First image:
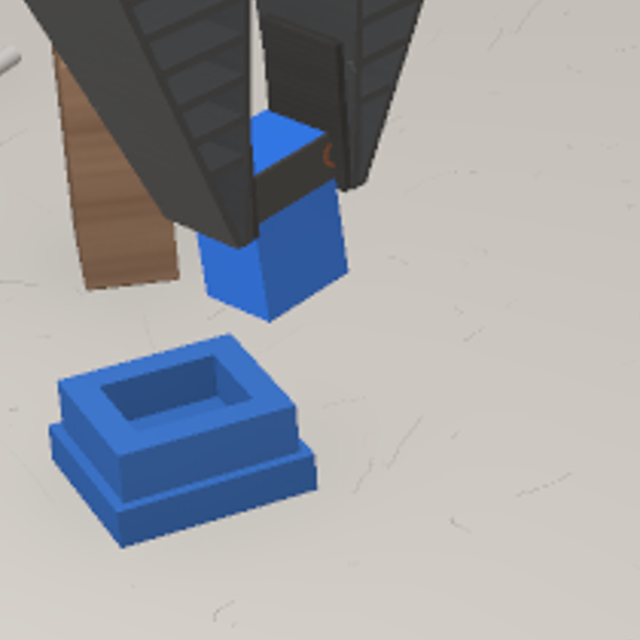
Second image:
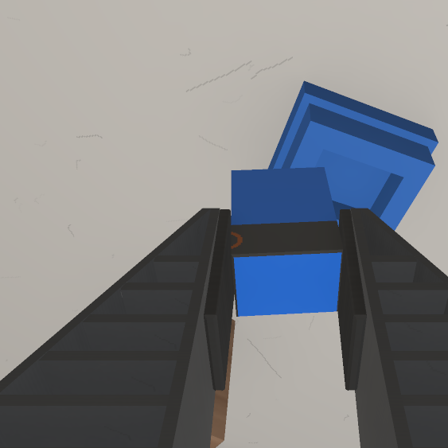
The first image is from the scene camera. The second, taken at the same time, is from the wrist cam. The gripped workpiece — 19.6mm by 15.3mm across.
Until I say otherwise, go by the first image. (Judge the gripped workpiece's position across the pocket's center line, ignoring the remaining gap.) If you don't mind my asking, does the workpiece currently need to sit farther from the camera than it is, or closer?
closer

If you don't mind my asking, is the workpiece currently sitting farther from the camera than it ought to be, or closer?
farther

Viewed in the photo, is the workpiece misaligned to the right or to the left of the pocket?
Right

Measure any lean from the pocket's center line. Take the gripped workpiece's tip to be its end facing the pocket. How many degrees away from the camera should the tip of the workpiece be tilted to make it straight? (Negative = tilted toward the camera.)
-2°

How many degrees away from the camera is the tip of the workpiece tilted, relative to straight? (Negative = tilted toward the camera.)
2°

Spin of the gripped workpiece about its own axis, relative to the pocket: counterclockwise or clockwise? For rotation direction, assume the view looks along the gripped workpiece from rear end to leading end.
counterclockwise

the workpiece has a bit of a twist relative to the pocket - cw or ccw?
ccw
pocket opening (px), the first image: x=175, y=392
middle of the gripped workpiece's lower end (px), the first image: x=278, y=285
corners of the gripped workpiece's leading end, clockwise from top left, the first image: x=207, y=297, x=286, y=248, x=349, y=274, x=269, y=324
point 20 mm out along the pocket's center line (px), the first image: x=165, y=293
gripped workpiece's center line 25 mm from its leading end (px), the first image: x=259, y=161
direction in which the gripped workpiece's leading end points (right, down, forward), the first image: [0.04, 0.81, 0.58]
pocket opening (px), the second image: x=349, y=192
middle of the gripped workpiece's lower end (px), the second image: x=278, y=198
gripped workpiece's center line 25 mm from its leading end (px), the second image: x=286, y=273
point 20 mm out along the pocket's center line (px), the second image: x=356, y=239
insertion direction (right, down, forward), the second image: [0.00, -0.65, 0.76]
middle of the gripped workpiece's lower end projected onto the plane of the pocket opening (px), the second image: x=278, y=159
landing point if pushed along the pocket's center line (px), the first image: x=285, y=369
